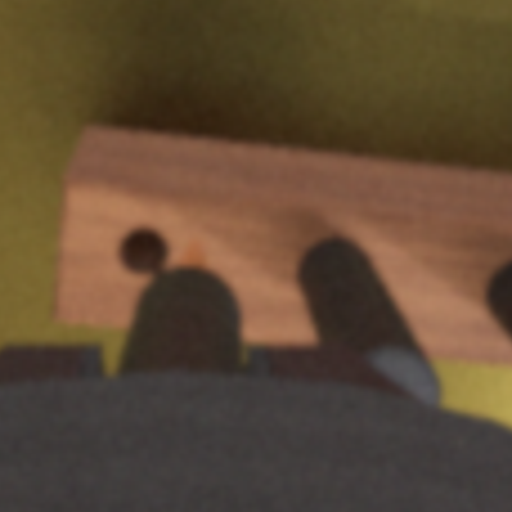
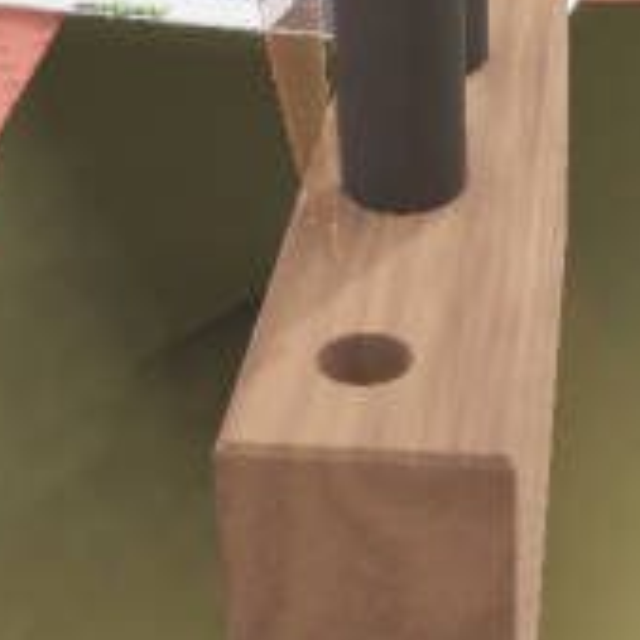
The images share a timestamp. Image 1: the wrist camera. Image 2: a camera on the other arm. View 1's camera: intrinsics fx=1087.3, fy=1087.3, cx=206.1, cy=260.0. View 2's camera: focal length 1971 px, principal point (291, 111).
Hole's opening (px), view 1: (143, 252)
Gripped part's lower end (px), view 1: (195, 243)
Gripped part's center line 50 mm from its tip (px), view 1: (188, 311)
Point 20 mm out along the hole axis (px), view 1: (140, 284)
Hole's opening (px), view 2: (364, 358)
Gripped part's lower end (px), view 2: (329, 256)
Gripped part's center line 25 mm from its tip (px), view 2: (296, 46)
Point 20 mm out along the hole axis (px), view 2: (357, 187)
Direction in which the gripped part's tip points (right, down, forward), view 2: [0.14, 0.88, 0.45]
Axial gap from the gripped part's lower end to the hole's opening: 7 mm
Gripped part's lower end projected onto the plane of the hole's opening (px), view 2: (331, 309)
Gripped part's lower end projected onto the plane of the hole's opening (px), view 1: (194, 233)

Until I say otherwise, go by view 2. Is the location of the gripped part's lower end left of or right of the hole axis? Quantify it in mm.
Left, 3 mm

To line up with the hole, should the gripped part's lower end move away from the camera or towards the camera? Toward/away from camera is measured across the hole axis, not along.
Towards

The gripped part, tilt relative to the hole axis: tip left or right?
Right
